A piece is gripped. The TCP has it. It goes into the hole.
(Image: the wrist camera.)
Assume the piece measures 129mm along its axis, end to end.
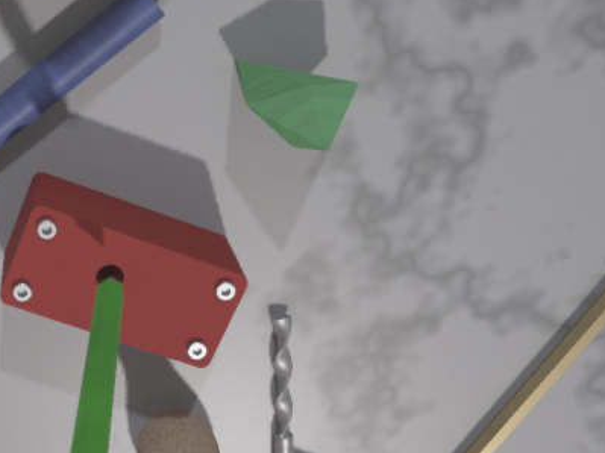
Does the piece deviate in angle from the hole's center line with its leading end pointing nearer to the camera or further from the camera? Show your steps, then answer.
If it were straight, the piece would be seen about 24° from end-on
It's seen about 23° from end-on
Its tail end leans 24 - 23 = 1° nearer to the camera, so its leading end points further from the camera
Answer: further

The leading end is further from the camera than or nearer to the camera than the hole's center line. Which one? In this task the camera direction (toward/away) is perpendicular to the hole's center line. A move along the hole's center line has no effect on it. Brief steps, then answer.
Leading end at [112, 277], hole at [110, 277]
Gap along the axis ≈ 7.9 mm
Pushed straight in, it lands at [110, 265]
Its miss has a component of 12.0 px nearer to the camera
Scale that way ≈ 3.36 px/mm
Offset = 12.0 / 3.36 = 3.6 mm
Answer: nearer

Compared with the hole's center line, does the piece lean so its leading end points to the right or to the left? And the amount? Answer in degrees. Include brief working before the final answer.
Leading end at [112, 277]
50 mm back along its center line: [100, 365]
If it were straight, that would be at [127, 368]
The difference has a component of 25.6 px to the left
At about 4.62 px/mm, that's 25.6 / 4.62 = 5.5 mm
Its tail end leans asin(5.5 / 50) = 6° that way, so its leading end points to the right
Answer: 6 degrees right
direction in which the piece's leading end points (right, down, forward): [0.11, -0.36, 0.92]
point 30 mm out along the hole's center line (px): [117, 326]
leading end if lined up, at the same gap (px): [111, 289]
